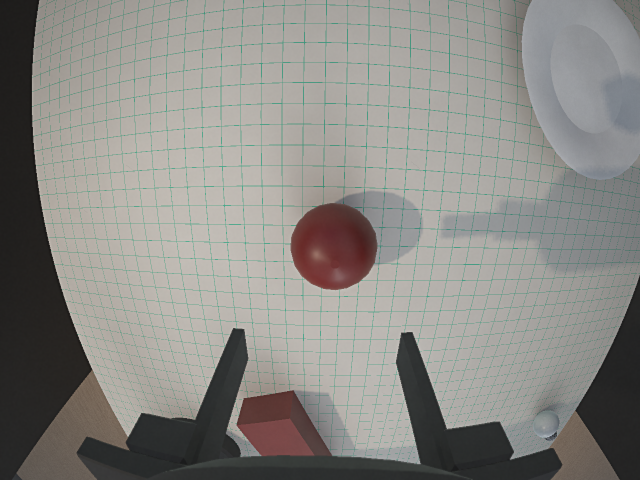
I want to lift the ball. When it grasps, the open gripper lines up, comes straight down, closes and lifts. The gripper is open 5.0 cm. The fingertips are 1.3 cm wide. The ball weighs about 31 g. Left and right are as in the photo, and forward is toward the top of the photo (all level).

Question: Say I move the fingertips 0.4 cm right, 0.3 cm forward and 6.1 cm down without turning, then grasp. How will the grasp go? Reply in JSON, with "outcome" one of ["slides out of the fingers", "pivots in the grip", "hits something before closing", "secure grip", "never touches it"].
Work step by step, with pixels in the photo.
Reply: Open fingertips: [281, 261] and [383, 263]
Their height above the table: 3.9 cm
Way in: clear.
The fingers overlap it by 0.7 cm from their tips.
They meet a corner or a slope.
That's too steep for friction to hold.
Answer: {"outcome": "slides out of the fingers"}
